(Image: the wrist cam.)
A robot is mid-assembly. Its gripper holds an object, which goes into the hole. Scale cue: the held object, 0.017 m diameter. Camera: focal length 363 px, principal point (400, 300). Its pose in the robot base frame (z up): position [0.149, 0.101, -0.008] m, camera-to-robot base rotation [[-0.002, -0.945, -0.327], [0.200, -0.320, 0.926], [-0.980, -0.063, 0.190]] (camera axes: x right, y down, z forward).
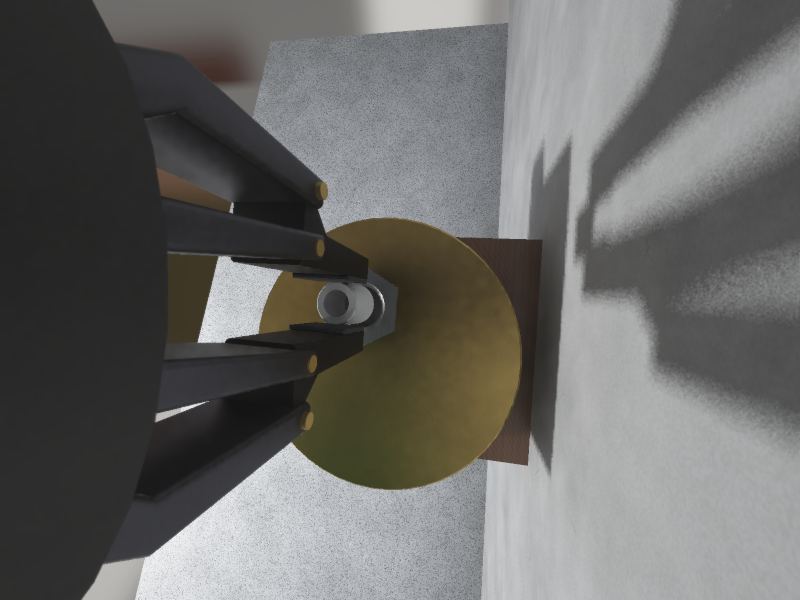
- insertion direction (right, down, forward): [0.19, 0.01, 0.98]
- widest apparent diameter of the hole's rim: 43 px
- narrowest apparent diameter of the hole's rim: 41 px
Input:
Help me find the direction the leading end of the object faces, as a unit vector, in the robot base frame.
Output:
[-0.34, 0.94, -0.09]
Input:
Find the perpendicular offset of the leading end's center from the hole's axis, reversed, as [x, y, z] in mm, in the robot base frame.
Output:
[-1.3, -0.5, 1.8]
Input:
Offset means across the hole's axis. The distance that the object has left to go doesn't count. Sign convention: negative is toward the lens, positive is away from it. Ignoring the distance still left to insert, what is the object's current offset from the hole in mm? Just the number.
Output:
-1.9
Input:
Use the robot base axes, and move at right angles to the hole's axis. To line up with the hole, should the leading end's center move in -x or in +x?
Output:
-x
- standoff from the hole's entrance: 12.3 mm
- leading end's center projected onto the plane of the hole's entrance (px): (363, 304)
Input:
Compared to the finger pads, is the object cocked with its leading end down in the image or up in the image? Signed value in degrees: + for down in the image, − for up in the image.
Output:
0
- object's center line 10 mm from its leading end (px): (345, 303)
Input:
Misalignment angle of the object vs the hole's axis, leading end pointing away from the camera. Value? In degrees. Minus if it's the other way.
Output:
-5
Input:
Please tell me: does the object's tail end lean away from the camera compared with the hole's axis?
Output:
yes
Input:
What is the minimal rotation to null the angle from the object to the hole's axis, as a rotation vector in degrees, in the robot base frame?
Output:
[5, 2, 0]
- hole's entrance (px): (359, 306)
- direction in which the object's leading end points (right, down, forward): [0.27, 0.02, 0.96]
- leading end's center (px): (355, 304)
